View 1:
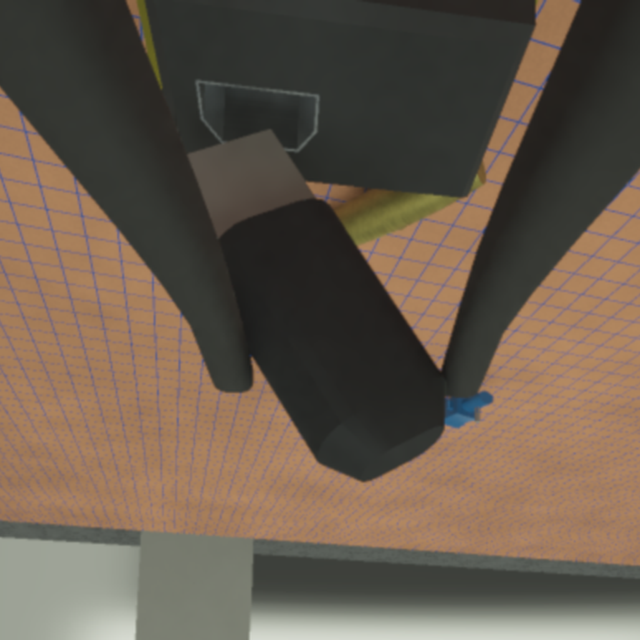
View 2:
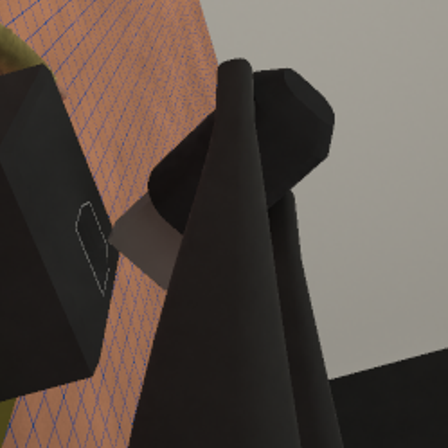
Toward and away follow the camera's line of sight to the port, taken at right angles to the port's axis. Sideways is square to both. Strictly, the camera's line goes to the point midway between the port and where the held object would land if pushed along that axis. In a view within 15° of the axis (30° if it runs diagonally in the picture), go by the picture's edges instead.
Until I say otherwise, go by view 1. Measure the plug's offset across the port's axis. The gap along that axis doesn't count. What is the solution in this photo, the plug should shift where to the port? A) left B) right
B
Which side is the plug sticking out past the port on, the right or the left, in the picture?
left
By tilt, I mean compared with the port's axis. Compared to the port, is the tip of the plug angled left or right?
Left.
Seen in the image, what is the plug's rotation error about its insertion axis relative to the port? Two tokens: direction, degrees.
clockwise 6
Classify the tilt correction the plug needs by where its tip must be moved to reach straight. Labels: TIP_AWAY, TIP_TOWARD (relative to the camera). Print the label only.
TIP_TOWARD
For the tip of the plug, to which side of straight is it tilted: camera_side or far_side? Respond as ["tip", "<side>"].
["tip", "far_side"]
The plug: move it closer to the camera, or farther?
Closer
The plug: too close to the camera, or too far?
Too far
